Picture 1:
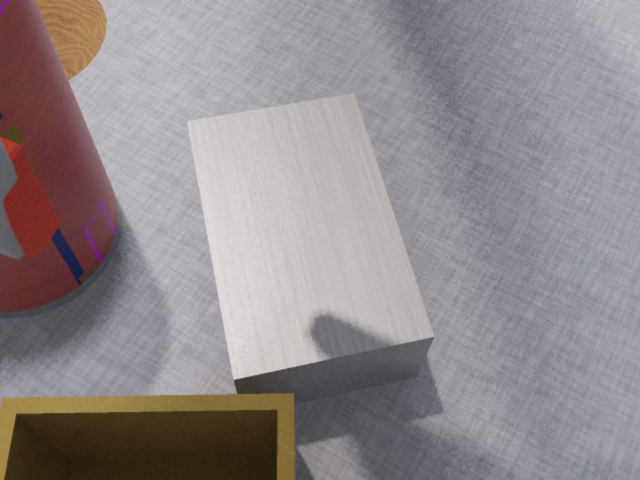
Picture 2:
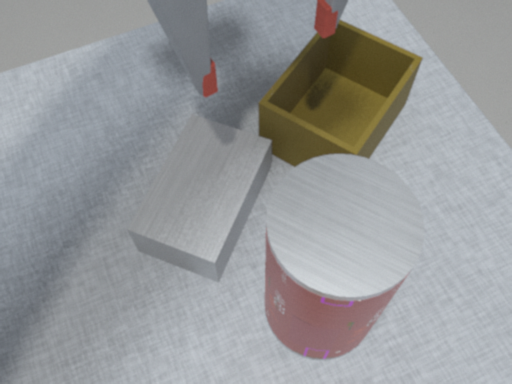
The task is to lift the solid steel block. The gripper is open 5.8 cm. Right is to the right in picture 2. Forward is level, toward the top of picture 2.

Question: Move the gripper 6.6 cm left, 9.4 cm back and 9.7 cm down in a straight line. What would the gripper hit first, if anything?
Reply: Nothing
